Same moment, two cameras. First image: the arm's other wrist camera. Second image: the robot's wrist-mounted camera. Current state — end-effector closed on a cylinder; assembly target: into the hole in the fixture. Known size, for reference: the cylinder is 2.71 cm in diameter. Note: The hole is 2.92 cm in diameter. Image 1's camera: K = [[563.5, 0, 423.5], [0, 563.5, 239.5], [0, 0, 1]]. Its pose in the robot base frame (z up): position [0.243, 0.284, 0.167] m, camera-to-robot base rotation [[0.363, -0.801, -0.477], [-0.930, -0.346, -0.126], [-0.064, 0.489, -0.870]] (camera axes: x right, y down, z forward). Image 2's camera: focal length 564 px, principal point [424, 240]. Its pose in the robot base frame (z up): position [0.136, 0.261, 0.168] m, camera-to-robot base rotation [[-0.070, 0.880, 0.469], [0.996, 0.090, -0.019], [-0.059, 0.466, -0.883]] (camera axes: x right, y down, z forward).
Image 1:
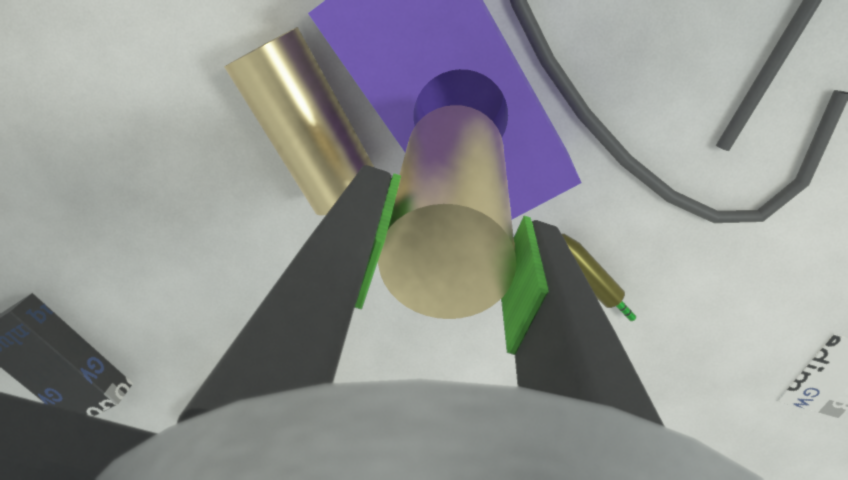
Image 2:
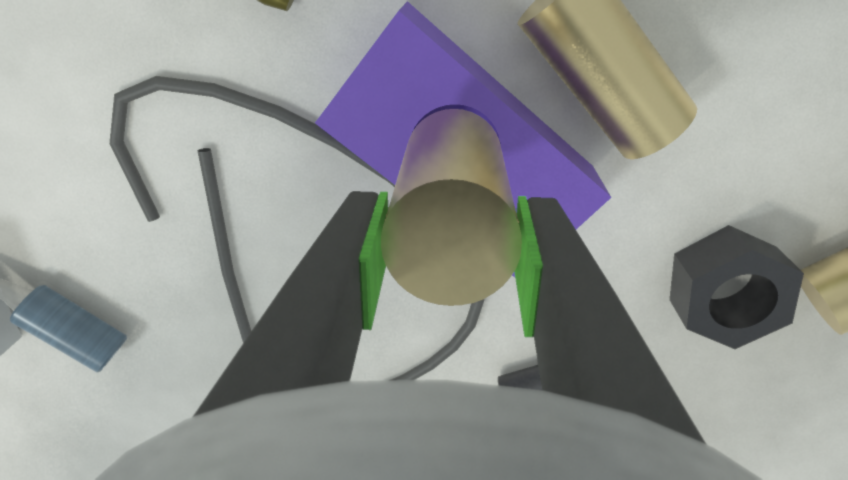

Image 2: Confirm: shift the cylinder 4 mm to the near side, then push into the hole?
No. That move goes the wrong way. Tilt the cylinder's tail end 2 degrees to the far side, pivoting on its leading end. Shift the cylinder 4 mm to the far side. Then slide it straight in.
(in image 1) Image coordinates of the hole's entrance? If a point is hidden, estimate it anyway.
[460, 117]
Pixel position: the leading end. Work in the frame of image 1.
[455, 152]
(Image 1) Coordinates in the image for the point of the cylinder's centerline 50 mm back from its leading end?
[448, 245]
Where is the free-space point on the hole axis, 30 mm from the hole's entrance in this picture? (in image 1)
[459, 151]
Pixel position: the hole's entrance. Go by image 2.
[454, 150]
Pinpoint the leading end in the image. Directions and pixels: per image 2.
[453, 156]
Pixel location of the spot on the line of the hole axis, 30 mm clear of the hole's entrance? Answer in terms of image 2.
[453, 186]
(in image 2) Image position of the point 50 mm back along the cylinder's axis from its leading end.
[451, 230]
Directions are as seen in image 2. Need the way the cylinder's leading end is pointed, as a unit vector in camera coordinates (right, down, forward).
[0.06, -0.43, 0.90]
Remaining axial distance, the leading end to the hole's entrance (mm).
19 mm
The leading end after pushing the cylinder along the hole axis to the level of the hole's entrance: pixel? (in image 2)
[454, 136]
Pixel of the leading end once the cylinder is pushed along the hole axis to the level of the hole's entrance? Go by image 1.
[456, 130]
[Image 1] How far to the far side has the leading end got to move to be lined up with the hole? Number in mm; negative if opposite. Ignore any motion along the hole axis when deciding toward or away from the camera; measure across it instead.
-4
